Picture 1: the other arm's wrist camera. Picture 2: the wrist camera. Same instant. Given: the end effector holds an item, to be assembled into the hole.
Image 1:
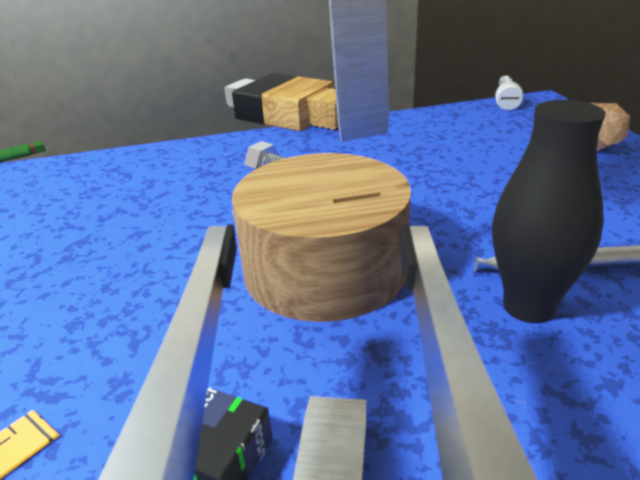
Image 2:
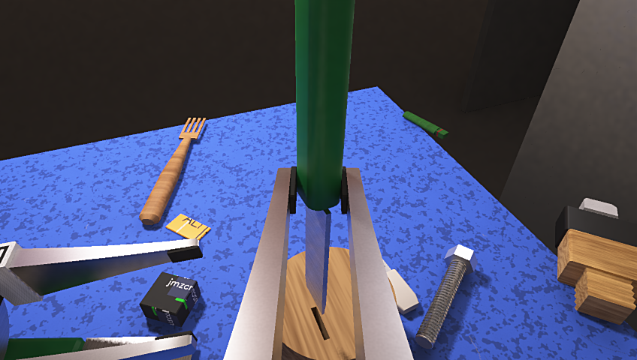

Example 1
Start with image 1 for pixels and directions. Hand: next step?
Tilt the item's tail end 2.5° to the right, pivoting on its leading end. Turn it 3.9° clockwise, as seen from its tail end. Shift the item 2.9 mm to the left and 3.0 mm further from the camera. Then slide it straight in.
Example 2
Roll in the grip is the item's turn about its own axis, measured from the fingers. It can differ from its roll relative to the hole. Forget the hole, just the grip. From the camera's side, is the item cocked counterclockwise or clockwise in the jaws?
counterclockwise
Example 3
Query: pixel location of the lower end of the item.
(364, 137)
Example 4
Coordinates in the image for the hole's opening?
(357, 197)
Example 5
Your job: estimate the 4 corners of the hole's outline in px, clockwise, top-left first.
(332, 199), (380, 192), (382, 196), (334, 203)
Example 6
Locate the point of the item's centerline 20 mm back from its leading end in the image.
(361, 84)
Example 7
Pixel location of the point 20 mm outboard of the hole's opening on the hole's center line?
(356, 152)
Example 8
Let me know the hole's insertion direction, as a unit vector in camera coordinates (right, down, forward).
[0.05, 0.84, 0.54]
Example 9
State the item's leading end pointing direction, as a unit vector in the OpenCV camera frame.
[0.09, 0.85, 0.52]
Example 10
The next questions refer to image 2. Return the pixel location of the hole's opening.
(320, 322)
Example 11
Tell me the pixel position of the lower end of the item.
(314, 299)
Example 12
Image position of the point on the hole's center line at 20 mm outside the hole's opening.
(320, 302)
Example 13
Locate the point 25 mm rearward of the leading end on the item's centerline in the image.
(315, 266)
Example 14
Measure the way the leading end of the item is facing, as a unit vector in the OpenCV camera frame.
[-0.02, 0.79, 0.62]
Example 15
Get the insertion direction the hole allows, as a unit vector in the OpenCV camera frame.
[-0.01, 0.76, 0.65]
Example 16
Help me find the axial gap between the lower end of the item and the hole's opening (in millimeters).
27.3
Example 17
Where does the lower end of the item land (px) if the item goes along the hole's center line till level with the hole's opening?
(314, 328)
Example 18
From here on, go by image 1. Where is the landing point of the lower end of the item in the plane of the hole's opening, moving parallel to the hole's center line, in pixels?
(364, 201)
